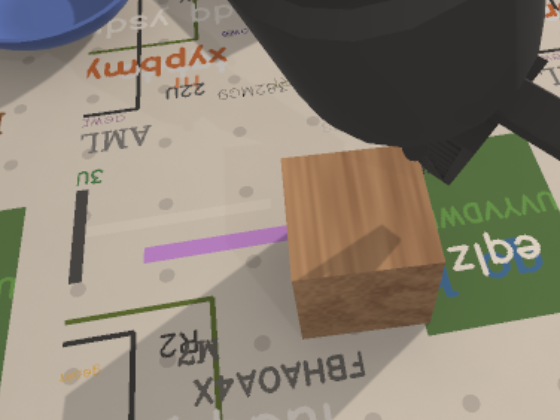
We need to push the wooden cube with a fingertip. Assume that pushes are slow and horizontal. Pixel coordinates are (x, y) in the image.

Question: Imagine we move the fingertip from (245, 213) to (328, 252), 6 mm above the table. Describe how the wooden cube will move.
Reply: It slides, and turns clockwise by about 5° (seen from above).
